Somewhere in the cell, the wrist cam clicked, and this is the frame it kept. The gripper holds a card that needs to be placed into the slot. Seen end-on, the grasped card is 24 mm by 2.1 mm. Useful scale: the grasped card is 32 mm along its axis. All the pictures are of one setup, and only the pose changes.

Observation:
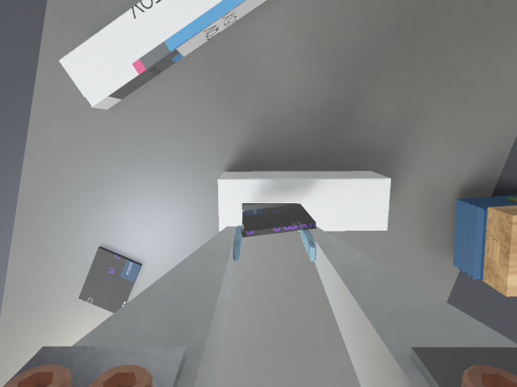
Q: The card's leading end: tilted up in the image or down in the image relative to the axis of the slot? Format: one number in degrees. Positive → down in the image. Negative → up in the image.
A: 2
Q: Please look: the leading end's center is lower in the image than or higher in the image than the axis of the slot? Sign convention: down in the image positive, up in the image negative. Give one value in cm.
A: -0.03
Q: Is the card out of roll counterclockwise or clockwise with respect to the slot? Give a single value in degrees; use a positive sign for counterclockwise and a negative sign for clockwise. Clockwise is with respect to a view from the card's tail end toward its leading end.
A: 7
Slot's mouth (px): (271, 206)

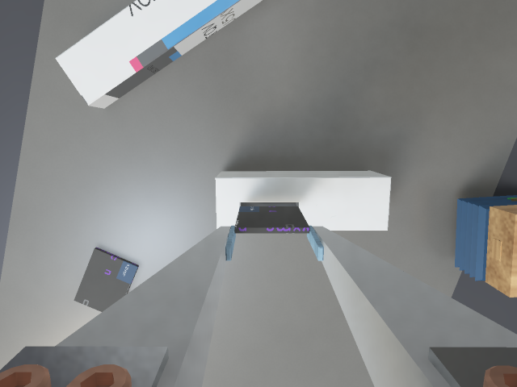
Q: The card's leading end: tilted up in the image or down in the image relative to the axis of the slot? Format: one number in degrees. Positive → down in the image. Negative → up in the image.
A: 0
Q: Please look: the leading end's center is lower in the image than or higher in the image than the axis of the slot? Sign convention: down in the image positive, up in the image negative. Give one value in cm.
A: 0.01
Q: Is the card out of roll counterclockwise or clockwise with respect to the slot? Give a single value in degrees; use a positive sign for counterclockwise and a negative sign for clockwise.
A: 0
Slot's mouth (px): (269, 206)
